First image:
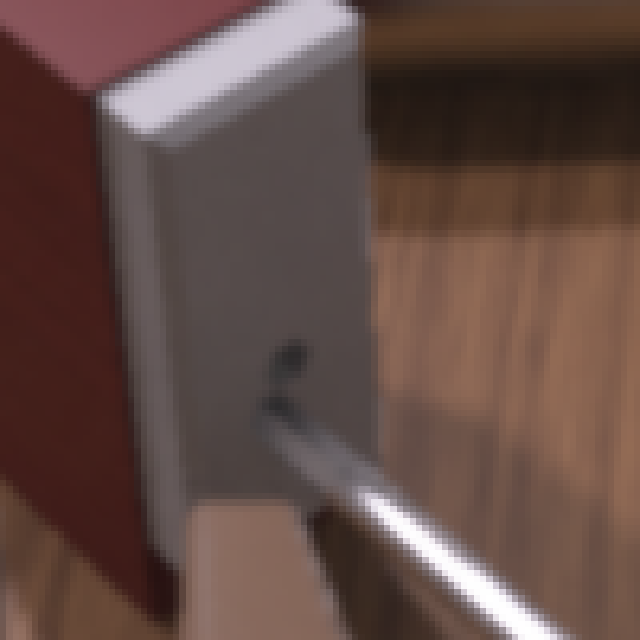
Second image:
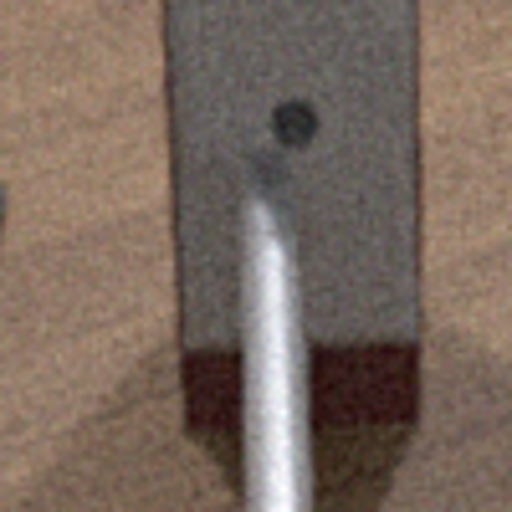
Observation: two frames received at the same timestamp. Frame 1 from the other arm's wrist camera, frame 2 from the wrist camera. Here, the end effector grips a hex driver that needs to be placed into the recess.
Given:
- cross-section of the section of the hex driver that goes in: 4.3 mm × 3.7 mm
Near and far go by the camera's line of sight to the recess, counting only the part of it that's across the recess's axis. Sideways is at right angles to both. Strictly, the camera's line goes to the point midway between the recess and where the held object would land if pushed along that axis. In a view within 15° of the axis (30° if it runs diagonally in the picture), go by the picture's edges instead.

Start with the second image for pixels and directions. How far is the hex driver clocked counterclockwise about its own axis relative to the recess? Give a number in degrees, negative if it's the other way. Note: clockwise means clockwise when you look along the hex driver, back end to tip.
-6
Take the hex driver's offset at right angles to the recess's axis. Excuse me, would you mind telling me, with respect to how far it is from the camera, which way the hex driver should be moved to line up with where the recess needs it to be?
Nearer the camera
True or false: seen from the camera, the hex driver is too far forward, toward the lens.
False
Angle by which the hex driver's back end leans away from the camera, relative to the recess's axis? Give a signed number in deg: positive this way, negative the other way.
1
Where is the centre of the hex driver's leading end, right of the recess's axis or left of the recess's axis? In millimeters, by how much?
Left, 2.4 mm
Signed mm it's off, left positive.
2.4 mm
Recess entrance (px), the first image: (286, 364)
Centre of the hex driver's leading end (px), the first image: (267, 412)
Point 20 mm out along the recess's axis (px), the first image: (454, 503)
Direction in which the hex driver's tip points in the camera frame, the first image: [-0.62, -0.46, 0.63]
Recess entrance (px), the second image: (294, 124)
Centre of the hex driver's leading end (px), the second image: (267, 169)
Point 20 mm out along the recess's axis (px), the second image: (298, 197)
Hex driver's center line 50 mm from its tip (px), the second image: (275, 397)
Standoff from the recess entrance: 0.2 mm
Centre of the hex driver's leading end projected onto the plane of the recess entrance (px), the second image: (267, 169)
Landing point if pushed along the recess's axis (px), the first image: (266, 411)
